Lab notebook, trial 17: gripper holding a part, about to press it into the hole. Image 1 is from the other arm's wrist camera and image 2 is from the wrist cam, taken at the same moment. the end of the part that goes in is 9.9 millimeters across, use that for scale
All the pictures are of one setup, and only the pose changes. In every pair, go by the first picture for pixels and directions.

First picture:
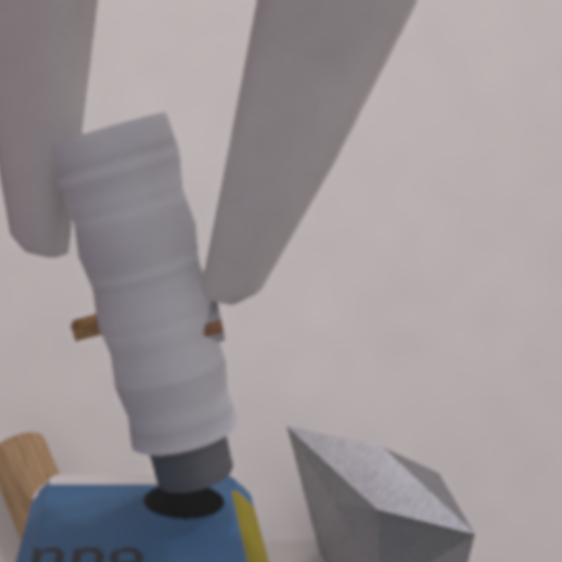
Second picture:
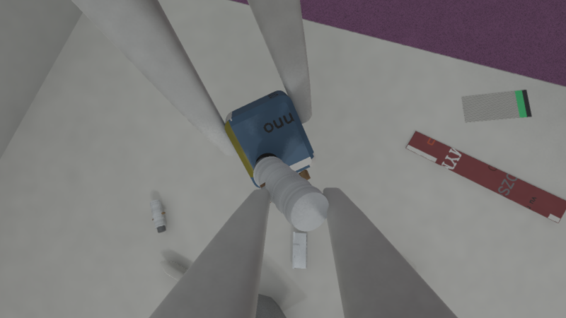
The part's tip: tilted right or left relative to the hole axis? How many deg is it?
Right, 15°

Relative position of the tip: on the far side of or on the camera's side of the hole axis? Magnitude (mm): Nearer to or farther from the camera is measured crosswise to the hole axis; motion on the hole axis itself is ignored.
Camera's side, 0.4 mm

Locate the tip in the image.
(195, 476)

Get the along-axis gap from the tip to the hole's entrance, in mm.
3.6 mm

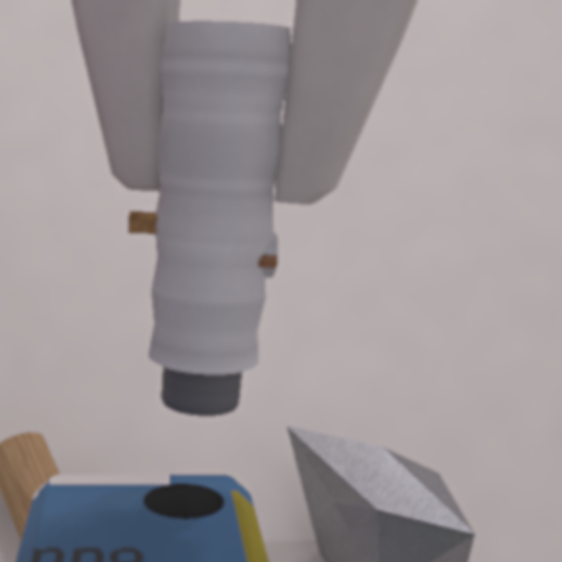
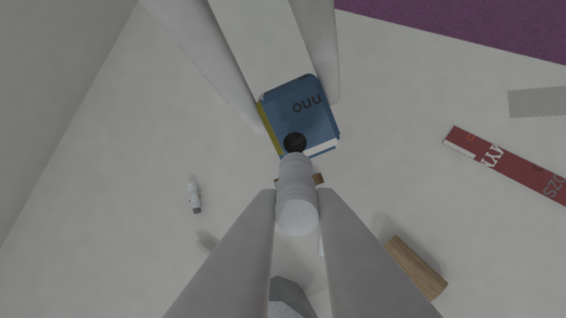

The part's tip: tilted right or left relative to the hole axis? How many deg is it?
Left, 2°

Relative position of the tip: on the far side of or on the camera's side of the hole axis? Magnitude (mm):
Far side, 3.9 mm

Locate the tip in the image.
(199, 403)

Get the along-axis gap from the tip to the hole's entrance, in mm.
11.7 mm

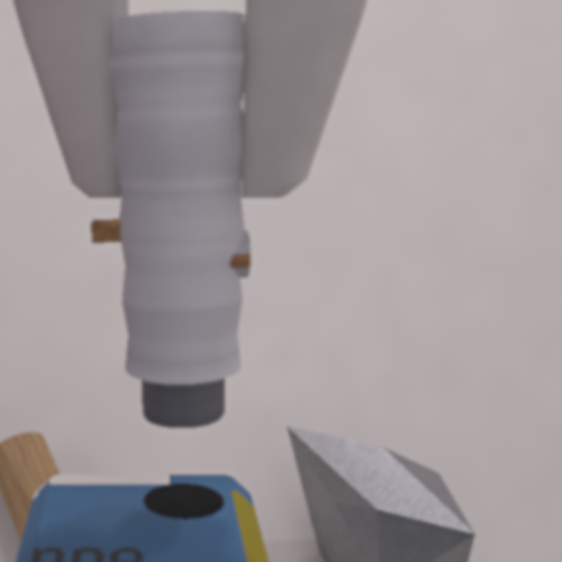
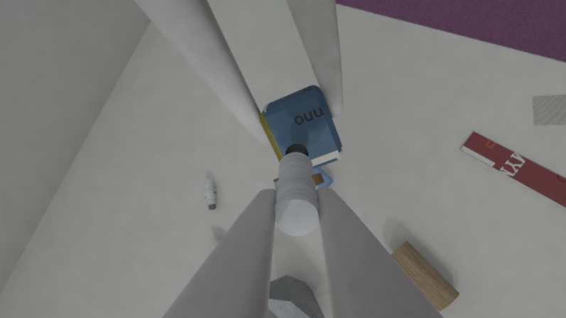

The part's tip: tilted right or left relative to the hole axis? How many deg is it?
Right, 2°

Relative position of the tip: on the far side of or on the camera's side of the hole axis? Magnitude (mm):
Camera's side, 1.4 mm

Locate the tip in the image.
(183, 414)

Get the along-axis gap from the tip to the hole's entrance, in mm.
12.1 mm

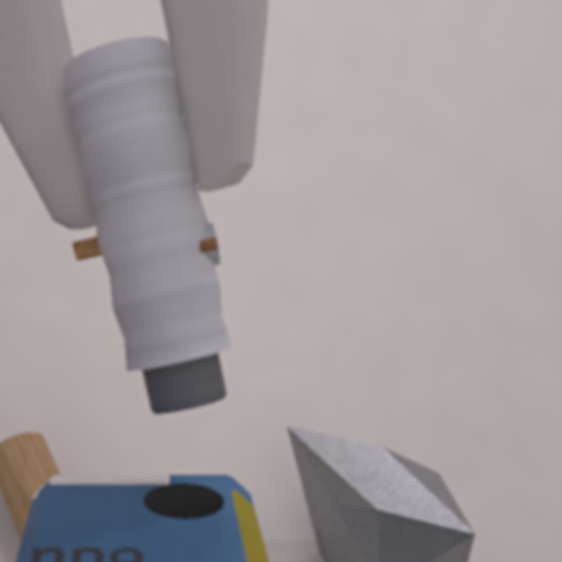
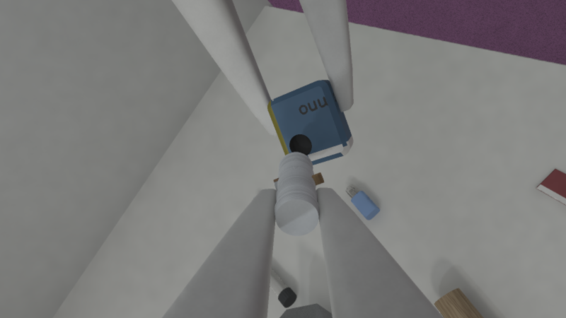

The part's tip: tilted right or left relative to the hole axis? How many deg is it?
Right, 14°

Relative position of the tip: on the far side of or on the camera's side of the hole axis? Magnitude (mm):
Far side, 4.6 mm

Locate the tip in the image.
(189, 405)

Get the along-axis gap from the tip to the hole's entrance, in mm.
11.2 mm
